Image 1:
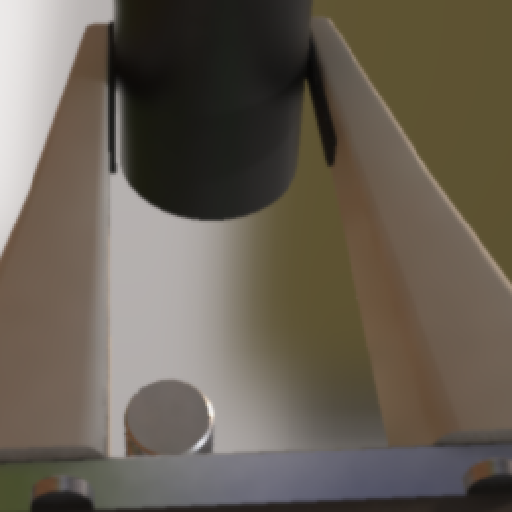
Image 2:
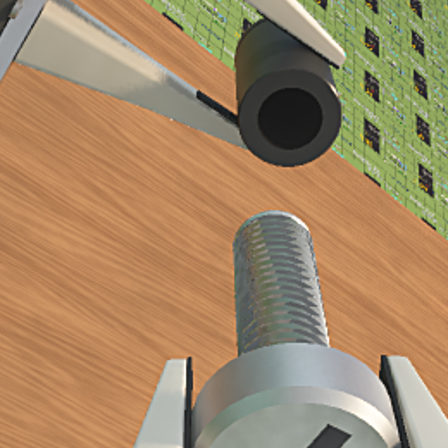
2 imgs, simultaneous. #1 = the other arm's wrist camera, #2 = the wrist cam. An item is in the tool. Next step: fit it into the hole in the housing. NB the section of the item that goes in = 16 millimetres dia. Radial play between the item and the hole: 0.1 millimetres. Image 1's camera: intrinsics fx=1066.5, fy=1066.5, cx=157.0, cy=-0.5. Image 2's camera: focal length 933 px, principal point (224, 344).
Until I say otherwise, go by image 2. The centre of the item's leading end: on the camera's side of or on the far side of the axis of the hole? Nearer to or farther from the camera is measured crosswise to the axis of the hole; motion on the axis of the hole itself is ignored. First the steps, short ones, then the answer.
Image 2: leading end at (272, 243), hole at (290, 119)
Image 1: leading end at (168, 415), hole at (208, 155)
Let g be the gap along the axis, d the offset away from image 2's camera, and s the offset to the right in image 2
s ≈ -7.5 mm
In image 2 it looks 23.1 mm out along the axis: 0.38 g + 0.92 d + 0.04 s = 23.1
In image 1 it looks 45.0 mm out along the axis: 0.72 g - 0.43 d - 0.54 s = 45.0
Solving: g = 57.8 mm, d = 1.6 mm
Final answer: Far side
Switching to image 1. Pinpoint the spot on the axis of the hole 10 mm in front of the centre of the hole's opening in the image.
(207, 204)
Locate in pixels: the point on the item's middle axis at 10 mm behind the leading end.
(168, 448)
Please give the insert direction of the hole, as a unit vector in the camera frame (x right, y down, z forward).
[-0.01, -0.81, -0.58]
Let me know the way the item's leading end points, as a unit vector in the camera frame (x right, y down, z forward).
[-0.01, -0.81, -0.58]
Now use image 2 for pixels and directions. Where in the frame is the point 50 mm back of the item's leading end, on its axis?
(289, 402)
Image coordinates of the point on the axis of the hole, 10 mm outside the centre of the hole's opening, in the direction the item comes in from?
(292, 135)
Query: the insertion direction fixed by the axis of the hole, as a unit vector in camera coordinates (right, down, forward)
[-0.01, -0.58, 0.81]
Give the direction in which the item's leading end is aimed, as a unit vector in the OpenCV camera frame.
[-0.01, -0.58, 0.81]
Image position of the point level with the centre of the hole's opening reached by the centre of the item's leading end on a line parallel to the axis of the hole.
(260, 129)
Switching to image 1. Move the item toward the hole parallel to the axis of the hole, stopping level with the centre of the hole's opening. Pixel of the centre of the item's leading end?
(167, 179)
